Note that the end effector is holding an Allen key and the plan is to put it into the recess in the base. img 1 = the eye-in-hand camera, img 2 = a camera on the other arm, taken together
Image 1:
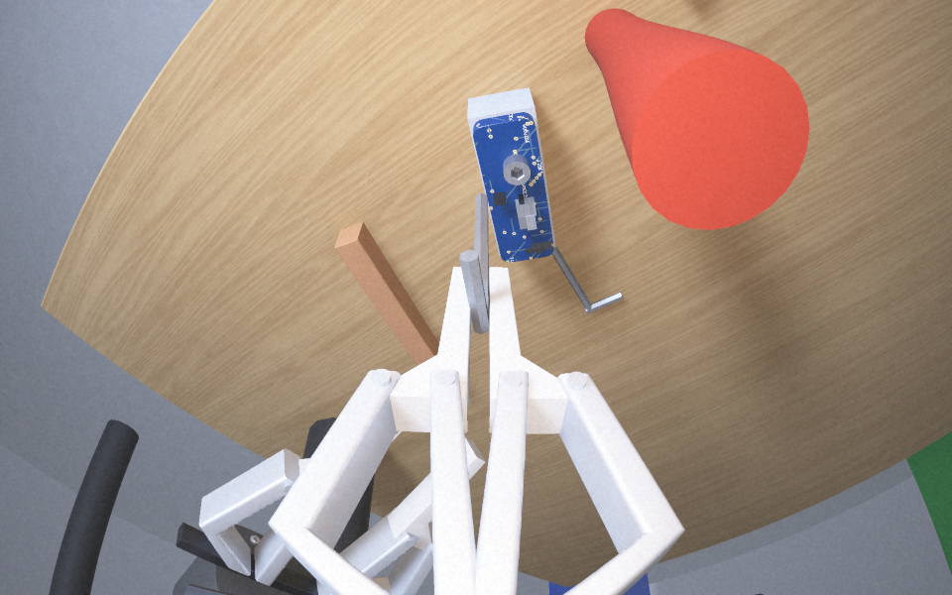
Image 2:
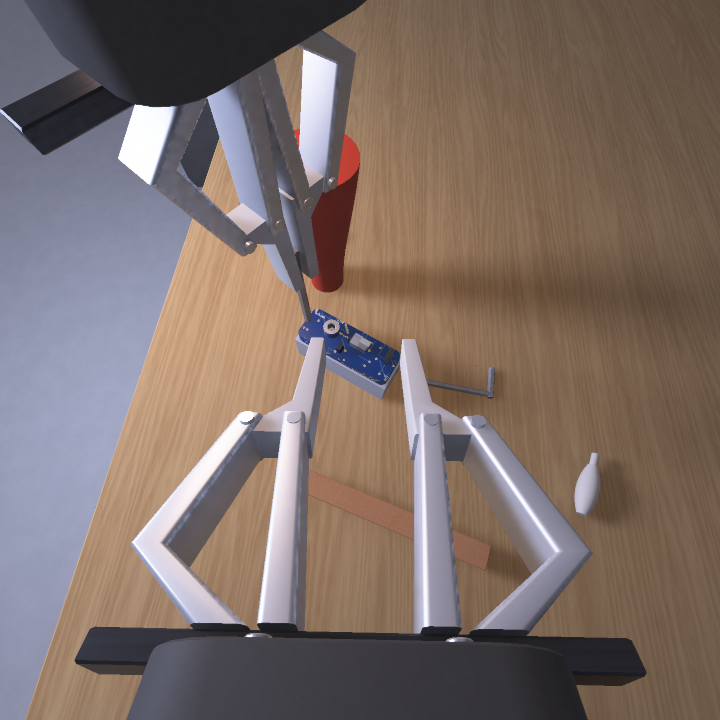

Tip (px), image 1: (481, 198)
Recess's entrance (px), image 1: (517, 173)
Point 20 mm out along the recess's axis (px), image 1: (520, 196)
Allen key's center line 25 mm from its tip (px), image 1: (481, 234)
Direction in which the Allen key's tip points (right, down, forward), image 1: [0.01, -0.67, 0.74]
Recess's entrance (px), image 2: (331, 326)
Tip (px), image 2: (308, 319)
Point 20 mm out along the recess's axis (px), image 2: (330, 313)
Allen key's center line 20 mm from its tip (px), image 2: (304, 304)
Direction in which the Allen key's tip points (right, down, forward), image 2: [-0.02, 0.37, 0.93]
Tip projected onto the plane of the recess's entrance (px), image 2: (312, 337)
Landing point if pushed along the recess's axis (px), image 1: (481, 165)
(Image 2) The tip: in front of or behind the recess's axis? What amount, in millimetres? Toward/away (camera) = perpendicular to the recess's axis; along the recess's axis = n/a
6.7 mm in front
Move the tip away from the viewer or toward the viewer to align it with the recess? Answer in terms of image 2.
Away
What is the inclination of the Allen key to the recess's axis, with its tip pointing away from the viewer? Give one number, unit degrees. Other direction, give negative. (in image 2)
0
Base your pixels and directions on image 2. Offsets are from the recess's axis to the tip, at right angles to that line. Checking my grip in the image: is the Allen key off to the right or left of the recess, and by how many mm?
Left, 15.1 mm
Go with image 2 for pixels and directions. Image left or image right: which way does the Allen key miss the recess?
Image left
